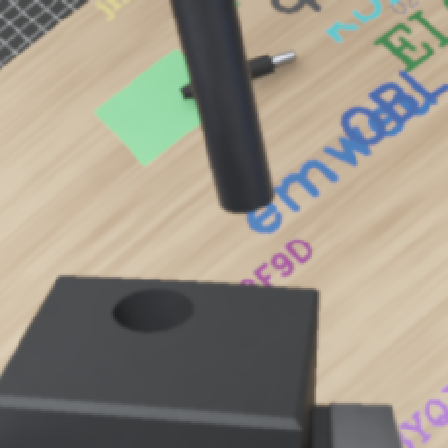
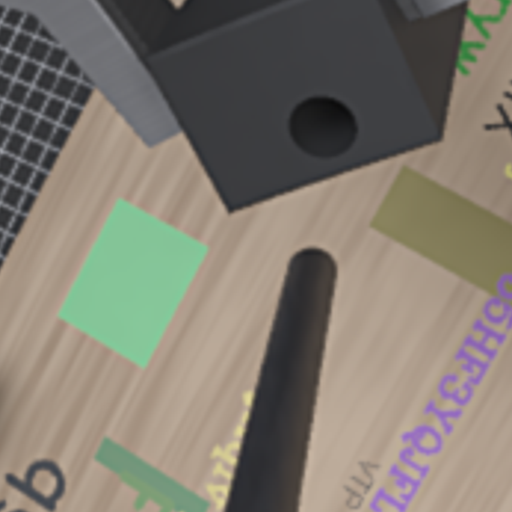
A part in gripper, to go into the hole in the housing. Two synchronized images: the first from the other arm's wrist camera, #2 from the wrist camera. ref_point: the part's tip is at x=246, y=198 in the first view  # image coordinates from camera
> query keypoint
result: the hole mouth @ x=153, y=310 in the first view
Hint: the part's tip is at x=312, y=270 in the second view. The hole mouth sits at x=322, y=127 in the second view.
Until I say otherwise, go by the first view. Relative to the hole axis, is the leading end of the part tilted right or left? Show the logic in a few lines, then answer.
Leading end at x=246, y=198
20 mm back along its center line: x=221, y=82
If it were straight, that would be at x=246, y=74
The difference has a component of 25.9 px left
At about 7.09 px/mm, that's 25.9 / 7.09 = 3.7 mm
Its back end leans asin(3.7 / 20) = 11° that way, so its leading end points right
Answer: Right

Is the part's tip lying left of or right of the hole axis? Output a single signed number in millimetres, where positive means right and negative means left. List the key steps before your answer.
Leading end at x=246, y=198, hole at x=153, y=310
Gap along the axis ≈ 8.0 mm
Pushed straight in, it lands at x=246, y=244
Its miss has a component of 96.0 px right
Scale that way ≈ 6.76 px/mm
Offset = 96.0 / 6.76 = 14.2 mm
Answer: 14.2

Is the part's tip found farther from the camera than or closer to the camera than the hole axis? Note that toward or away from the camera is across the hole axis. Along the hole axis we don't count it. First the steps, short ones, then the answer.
The first view: leading end at x=246, y=198, hole at x=153, y=310
The second view: leading end at x=312, y=270, hole at x=322, y=127
Let g be the gap along the axis, d the offset away from the first view's camera, and s the offset to the right in the first view
s ≈ 14.2 mm
In the first view it looks 16.1 mm out along the axis: 0.85 g + 0.53 d - 0.03 s = 16.1
In the second view it looks 6.7 mm across the axis (right is positive): 0.81 d - 0.59 s = 6.7
Solving: g = 7.8 mm, d = 18.6 mm
Answer: Farther

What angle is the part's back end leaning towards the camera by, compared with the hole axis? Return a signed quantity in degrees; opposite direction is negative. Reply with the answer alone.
7

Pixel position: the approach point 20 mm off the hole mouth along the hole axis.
x=143, y=179

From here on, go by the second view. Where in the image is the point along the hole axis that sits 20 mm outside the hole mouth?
x=303, y=181

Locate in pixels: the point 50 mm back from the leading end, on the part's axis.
x=286, y=392

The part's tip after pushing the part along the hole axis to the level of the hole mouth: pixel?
x=319, y=247
